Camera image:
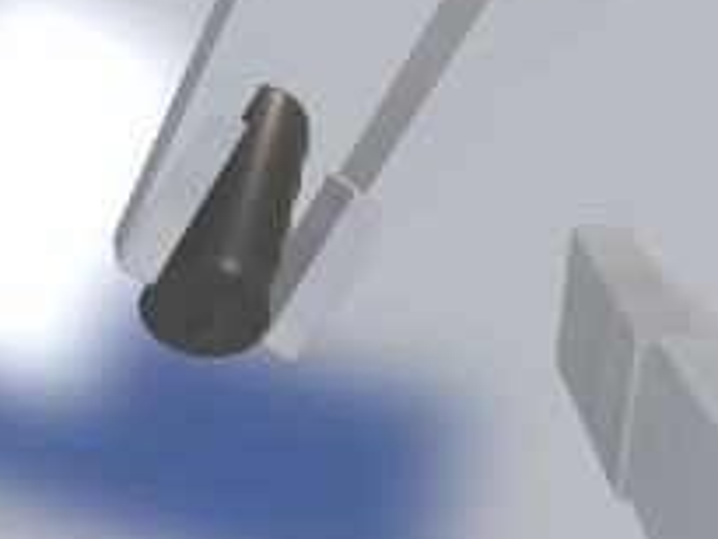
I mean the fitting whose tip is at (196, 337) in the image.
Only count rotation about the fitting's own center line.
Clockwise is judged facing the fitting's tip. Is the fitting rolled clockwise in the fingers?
yes
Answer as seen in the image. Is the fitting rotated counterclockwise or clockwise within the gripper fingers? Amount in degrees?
11 degrees clockwise
